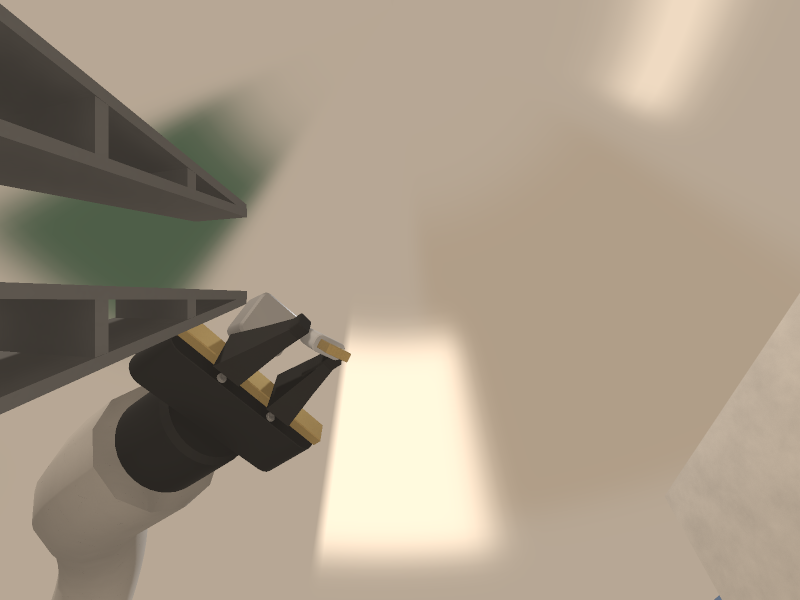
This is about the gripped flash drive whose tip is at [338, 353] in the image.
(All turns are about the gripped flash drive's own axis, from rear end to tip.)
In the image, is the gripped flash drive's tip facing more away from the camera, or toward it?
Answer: toward

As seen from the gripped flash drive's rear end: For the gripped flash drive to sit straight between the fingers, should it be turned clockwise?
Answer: no
